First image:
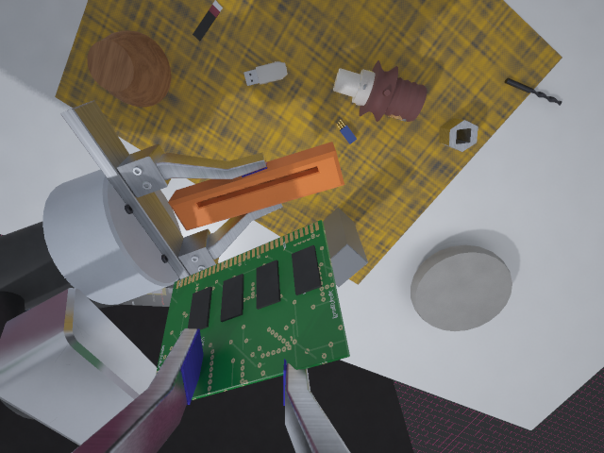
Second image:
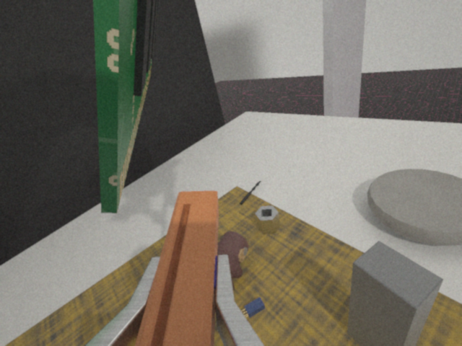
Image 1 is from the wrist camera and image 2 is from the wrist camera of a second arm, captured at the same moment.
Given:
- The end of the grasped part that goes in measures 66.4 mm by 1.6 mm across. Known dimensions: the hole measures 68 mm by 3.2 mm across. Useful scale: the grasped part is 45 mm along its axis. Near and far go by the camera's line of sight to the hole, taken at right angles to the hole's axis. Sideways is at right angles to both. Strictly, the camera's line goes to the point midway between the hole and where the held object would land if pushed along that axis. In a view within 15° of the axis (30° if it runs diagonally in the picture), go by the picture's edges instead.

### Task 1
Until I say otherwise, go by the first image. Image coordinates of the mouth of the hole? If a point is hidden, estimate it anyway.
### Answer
(256, 188)

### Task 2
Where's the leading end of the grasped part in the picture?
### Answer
(242, 254)

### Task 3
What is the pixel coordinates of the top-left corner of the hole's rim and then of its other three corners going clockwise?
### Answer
(195, 203), (317, 166), (319, 172), (198, 208)

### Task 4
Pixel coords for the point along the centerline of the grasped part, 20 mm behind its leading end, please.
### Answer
(241, 302)

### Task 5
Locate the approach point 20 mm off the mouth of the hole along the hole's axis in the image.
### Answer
(252, 207)

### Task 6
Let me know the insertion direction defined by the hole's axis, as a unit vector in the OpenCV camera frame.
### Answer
[-0.04, -0.54, 0.84]

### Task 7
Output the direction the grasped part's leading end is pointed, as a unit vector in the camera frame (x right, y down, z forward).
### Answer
[-0.11, -0.74, 0.66]

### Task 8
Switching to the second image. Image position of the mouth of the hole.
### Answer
(173, 264)

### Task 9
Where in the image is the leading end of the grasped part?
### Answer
(138, 109)

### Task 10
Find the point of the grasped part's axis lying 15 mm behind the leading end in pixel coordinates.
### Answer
(142, 36)

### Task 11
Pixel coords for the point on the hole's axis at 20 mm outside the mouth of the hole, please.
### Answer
(163, 222)

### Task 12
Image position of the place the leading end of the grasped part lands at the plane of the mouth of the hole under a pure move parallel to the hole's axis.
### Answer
(173, 265)

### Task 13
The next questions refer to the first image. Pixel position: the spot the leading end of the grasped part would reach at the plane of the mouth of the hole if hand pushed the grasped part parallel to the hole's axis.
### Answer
(255, 188)

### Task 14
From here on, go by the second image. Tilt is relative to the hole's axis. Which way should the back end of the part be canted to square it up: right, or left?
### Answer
It should be canted left.

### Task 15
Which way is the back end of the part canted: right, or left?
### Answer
It's canted right.

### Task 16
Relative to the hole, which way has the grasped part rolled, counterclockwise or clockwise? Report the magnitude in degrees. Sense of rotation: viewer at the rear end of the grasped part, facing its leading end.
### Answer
11.9 degrees counterclockwise

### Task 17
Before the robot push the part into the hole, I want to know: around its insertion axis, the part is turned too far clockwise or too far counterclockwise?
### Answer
Too far counterclockwise

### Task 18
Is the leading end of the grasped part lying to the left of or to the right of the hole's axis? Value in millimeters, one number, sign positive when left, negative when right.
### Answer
+0.1

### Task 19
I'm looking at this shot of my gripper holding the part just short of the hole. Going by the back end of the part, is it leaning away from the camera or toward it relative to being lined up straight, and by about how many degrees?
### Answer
Toward the camera, 6.6°

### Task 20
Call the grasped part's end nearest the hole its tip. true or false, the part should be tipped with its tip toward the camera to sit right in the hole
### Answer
true

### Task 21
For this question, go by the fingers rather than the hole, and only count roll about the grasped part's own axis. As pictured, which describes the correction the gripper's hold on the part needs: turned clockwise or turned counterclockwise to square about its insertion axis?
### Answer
It needs to be turned clockwise.

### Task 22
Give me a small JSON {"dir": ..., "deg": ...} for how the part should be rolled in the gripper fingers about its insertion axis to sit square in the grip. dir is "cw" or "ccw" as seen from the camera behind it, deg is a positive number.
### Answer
{"dir": "cw", "deg": 29.0}

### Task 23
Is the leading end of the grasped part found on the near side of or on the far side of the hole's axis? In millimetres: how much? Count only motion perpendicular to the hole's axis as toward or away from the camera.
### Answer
0.4 mm to the near side

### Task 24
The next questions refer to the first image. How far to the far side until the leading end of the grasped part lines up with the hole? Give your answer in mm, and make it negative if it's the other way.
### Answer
-0.2
